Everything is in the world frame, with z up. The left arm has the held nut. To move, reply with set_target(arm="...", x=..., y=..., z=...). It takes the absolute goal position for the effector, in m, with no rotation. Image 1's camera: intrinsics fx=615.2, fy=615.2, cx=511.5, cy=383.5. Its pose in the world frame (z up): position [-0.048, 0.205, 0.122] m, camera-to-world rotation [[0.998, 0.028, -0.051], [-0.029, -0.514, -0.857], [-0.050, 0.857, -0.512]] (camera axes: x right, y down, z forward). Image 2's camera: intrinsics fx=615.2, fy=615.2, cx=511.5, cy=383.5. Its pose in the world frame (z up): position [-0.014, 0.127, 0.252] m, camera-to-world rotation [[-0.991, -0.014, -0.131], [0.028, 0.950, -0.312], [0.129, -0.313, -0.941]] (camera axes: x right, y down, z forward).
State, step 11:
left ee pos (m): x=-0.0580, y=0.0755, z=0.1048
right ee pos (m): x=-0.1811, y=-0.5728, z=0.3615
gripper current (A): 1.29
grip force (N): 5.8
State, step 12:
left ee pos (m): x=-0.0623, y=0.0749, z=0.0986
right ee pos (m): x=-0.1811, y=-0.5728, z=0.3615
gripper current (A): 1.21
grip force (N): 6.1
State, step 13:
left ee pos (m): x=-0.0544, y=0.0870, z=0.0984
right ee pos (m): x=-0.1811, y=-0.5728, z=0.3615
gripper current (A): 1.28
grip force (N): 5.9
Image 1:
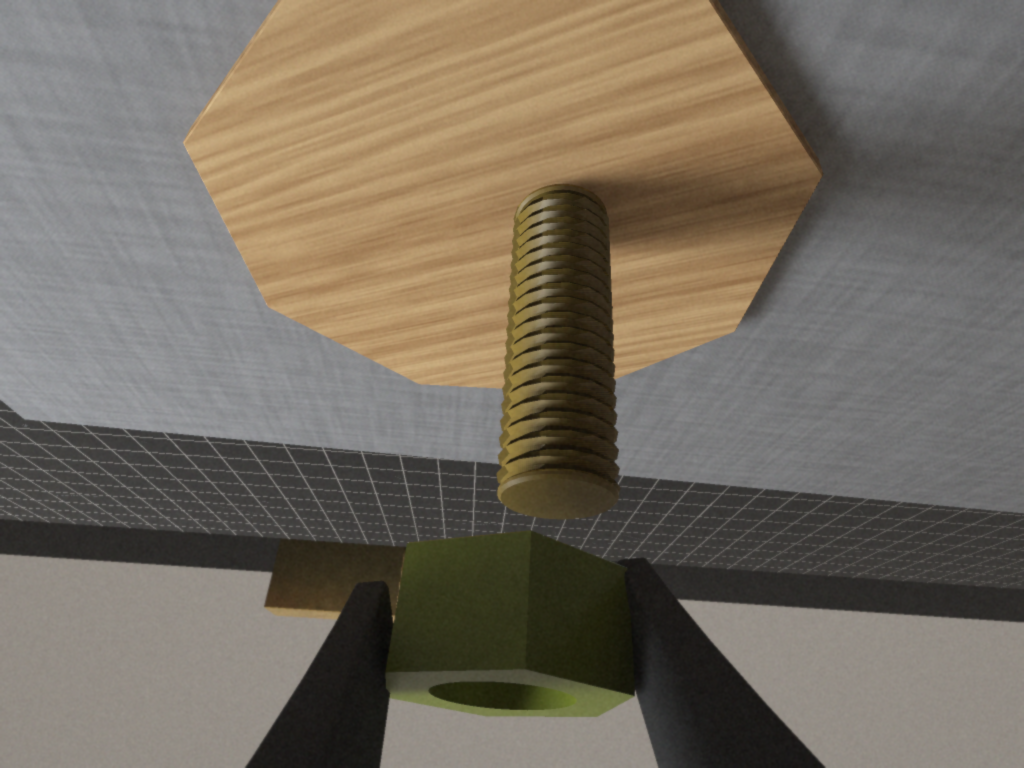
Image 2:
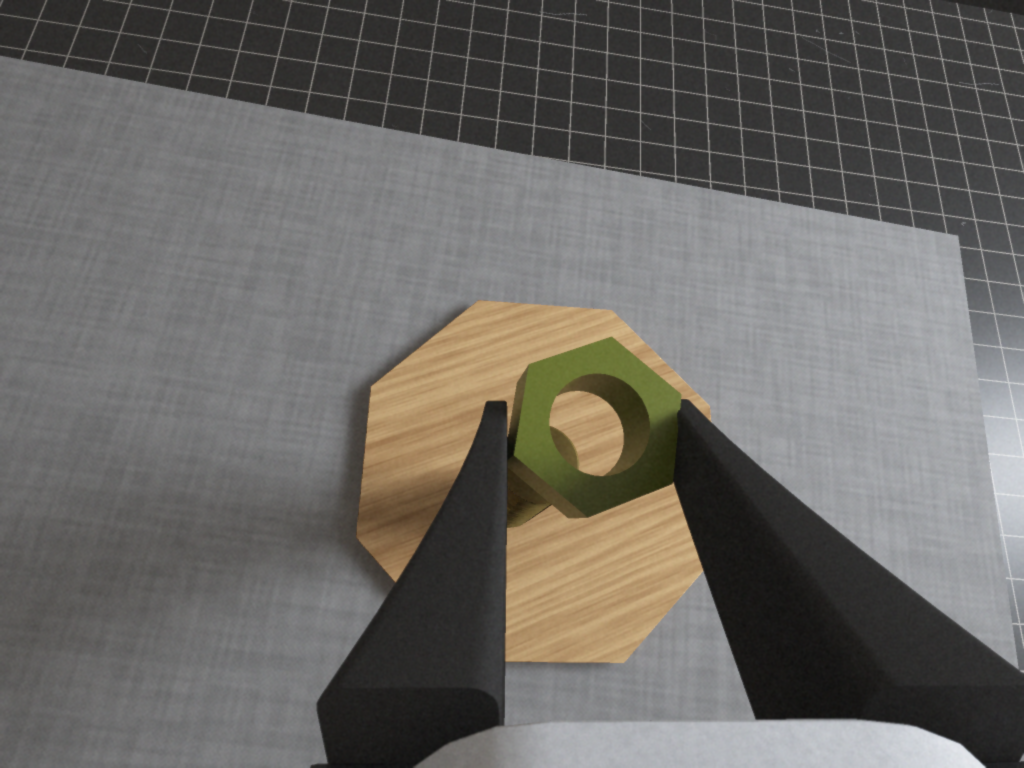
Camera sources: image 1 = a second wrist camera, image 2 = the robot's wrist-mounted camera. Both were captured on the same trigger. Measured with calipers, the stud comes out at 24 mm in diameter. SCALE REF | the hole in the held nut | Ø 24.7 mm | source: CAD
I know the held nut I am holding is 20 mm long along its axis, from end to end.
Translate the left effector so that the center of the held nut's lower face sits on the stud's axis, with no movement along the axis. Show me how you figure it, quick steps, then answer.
Now at x=-0.0544, y=0.0870, z=0.0984
Move by x=0.0086, y=0.0047, z=0.0000
x: -0.0544 + 0.0086 = -0.0458
y: 0.0870 + 0.0047 = 0.0917
z: 0.0984 + 0.0000 = 0.0984
=> set_target(arm="left", x=-0.0458, y=0.0917, z=0.0984)
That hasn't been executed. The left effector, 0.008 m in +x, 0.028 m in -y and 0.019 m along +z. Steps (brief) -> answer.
Now at x=-0.0544, y=0.0870, z=0.0984
Move by x=0.0080, y=-0.0280, z=0.0190
x: -0.0544 + 0.0080 = -0.0464
y: 0.0870 - 0.0280 = 0.0590
z: 0.0984 + 0.0190 = 0.1174
=> set_target(arm="left", x=-0.0464, y=0.0590, z=0.1174)
